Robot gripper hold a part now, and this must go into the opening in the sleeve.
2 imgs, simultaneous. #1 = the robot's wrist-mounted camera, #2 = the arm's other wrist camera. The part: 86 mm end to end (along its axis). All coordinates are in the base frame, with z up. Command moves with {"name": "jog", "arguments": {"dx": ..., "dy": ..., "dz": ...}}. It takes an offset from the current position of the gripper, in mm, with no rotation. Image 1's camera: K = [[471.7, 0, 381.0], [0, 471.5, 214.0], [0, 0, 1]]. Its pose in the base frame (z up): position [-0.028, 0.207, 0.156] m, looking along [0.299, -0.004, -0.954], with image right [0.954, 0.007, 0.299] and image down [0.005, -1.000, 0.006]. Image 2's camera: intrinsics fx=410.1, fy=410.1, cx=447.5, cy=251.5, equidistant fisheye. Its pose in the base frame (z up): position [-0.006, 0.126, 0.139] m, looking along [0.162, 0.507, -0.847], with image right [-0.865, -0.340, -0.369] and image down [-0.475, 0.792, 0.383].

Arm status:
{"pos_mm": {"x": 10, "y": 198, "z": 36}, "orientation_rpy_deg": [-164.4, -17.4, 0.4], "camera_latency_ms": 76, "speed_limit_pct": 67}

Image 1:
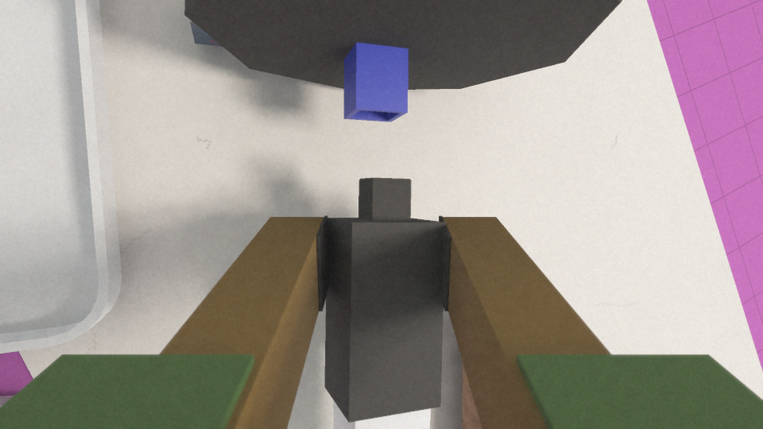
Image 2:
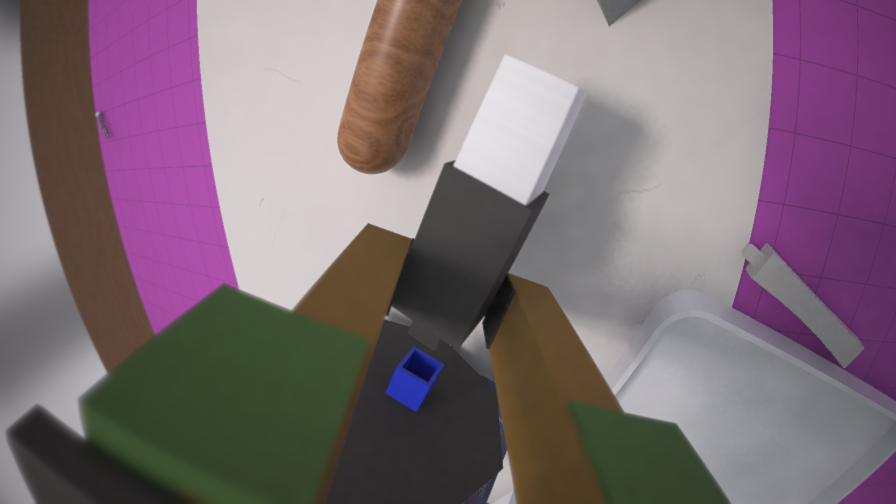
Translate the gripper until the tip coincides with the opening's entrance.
{"name": "jog", "arguments": {"dx": -2, "dy": 16, "dz": -2}}
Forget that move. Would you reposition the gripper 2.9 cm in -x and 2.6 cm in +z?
{"name": "jog", "arguments": {"dx": -29, "dy": 0, "dz": 26}}
